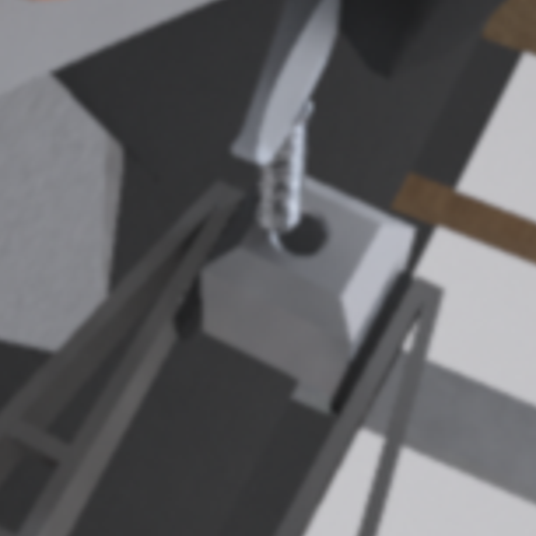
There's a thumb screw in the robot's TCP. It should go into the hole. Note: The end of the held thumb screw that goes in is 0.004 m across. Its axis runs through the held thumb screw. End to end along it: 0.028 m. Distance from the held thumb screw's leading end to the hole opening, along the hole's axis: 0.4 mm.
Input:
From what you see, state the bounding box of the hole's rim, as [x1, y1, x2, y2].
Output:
[275, 210, 325, 253]

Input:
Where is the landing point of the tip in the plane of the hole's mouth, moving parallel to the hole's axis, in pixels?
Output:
(276, 216)

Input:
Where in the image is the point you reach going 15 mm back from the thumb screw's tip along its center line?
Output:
(283, 119)

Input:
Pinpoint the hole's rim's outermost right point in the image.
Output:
(325, 233)

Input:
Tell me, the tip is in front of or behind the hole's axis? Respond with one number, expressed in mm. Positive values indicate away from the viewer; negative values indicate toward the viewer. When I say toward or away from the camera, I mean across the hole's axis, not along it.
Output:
+1.3

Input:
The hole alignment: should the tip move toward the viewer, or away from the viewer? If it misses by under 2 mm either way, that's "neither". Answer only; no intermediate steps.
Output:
neither

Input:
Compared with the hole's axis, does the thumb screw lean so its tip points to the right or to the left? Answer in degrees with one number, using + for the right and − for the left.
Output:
0.0

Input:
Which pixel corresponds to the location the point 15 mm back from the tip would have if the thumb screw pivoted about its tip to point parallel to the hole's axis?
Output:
(283, 119)

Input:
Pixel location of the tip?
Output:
(277, 214)

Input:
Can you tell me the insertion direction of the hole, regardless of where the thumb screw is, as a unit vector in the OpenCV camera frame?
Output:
[-0.01, 0.32, 0.95]
